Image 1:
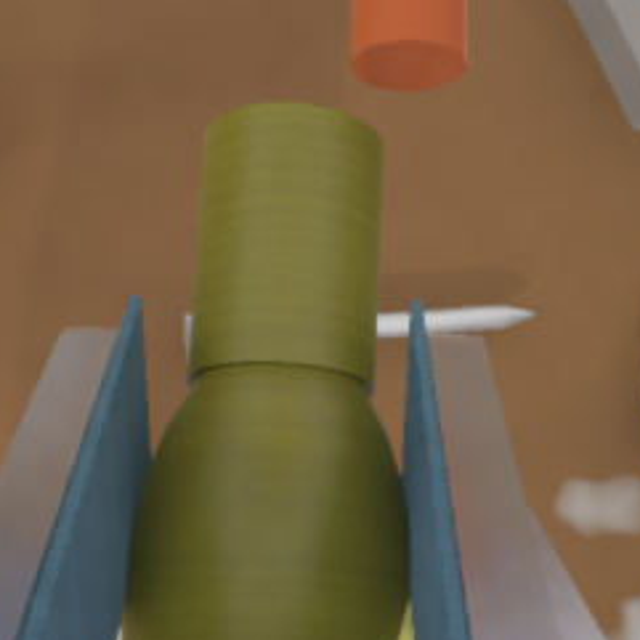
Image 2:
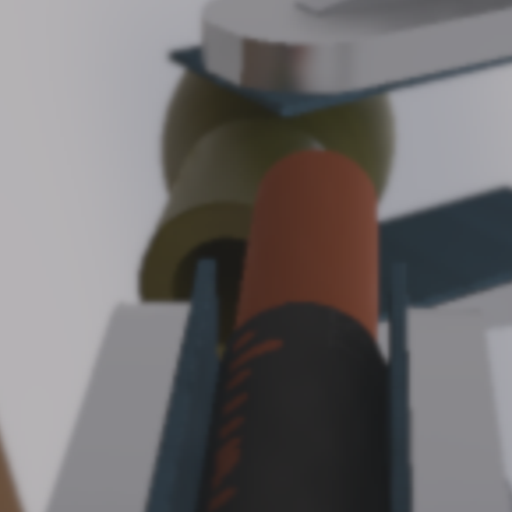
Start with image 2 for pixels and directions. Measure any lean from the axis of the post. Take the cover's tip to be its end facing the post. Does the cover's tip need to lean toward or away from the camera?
It needs to lean away from the camera.

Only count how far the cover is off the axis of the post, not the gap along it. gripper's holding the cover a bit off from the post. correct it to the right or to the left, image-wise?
to the right

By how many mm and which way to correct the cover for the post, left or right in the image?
5 mm right

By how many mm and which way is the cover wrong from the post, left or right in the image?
5 mm left

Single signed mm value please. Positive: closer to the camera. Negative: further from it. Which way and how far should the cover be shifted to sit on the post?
9

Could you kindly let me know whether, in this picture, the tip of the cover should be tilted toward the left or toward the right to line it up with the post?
The tip should be tilted toward the right.

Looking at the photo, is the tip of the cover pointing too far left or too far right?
It's pointing too far left.

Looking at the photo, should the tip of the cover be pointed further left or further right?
It should be pointed further right.
